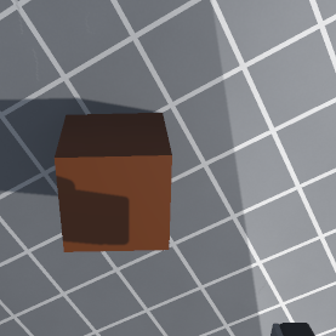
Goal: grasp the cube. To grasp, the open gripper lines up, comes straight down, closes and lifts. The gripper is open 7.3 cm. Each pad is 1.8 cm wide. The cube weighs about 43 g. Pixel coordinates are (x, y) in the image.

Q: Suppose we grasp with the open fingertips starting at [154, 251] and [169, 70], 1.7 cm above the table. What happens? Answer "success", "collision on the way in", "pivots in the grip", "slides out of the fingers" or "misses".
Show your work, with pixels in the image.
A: Way in: clear.
The fingers overlap it by 2.0 cm from their tips.
Width at the pads: 3.6 cm
Once gripped, the pads press on it head-on.
Weight: about 43 g
Center of mass: [115, 179], 1.5 cm horizontally from the middle of where it's gripped
The pads can hold that.
Answer: success
